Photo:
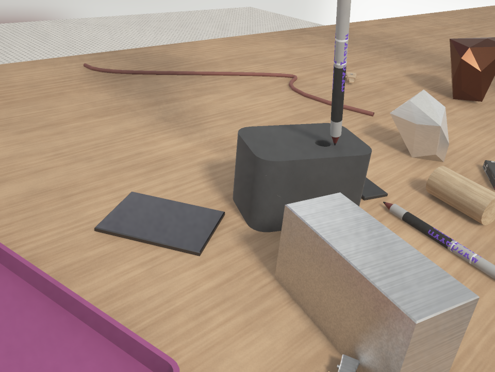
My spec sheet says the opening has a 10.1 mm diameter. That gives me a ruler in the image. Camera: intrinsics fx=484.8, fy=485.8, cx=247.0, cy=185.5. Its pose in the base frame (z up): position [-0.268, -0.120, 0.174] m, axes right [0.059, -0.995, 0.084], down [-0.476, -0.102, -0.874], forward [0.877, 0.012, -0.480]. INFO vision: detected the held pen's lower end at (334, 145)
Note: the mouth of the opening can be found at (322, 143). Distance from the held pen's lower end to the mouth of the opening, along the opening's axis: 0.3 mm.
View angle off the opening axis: 67.5°
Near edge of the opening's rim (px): (322, 146)
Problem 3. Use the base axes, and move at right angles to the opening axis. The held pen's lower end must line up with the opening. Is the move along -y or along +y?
+y
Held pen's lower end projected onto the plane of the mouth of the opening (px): (334, 145)
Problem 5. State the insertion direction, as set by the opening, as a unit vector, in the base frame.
[0.00, 0.00, -1.00]
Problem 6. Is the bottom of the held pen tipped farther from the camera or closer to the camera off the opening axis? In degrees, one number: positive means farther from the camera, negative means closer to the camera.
17.3
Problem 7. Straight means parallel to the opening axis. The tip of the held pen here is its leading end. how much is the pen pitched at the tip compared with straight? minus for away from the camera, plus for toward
-17.3°
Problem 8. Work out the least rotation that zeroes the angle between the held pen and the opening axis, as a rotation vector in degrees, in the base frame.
[8, 16, 0]
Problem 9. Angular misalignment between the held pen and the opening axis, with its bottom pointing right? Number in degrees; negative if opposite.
5.4
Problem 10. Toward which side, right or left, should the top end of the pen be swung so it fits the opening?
right
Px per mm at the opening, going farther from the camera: 0.6
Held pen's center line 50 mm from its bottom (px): (339, 78)
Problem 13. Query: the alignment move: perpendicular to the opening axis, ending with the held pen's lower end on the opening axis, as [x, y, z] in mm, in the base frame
[2.0, 7.6, 0.0]
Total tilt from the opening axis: 18.2°
